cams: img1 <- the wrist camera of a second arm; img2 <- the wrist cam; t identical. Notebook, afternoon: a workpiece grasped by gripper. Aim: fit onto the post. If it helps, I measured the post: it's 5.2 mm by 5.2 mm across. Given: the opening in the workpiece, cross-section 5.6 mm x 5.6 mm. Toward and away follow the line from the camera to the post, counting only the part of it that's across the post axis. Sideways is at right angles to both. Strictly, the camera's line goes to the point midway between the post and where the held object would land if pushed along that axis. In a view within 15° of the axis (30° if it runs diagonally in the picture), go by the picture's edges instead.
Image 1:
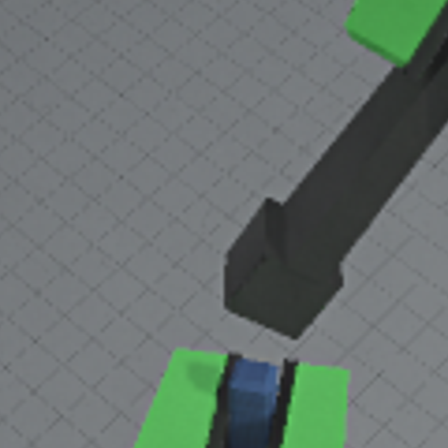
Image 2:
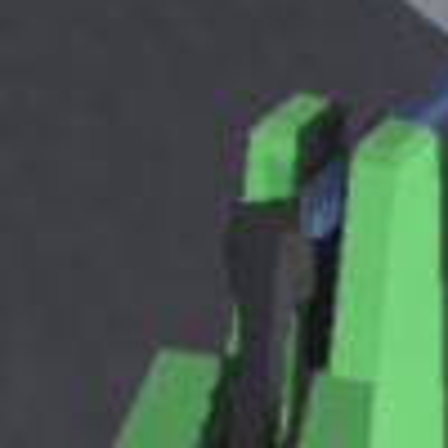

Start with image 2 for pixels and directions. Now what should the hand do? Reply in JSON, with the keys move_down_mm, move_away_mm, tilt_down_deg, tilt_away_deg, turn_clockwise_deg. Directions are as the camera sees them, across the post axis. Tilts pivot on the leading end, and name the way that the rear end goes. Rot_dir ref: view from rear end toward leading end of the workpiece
{"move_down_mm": 1.9, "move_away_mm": 2.6, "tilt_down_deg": -20, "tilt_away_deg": 21, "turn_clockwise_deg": 13}
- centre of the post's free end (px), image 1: (254, 370)
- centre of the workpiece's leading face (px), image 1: (260, 297)
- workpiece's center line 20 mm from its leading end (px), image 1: (357, 174)
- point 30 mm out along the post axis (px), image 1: (260, 153)
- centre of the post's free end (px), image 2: (302, 221)
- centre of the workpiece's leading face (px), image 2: (269, 231)
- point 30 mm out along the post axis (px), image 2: (178, 337)
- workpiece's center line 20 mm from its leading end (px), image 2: (263, 316)
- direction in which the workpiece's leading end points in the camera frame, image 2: [-0.01, -0.62, 0.78]
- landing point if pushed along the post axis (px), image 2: (302, 201)
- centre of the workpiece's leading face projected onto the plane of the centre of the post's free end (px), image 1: (258, 352)
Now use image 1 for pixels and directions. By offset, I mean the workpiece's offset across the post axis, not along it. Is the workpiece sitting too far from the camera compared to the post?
Yes
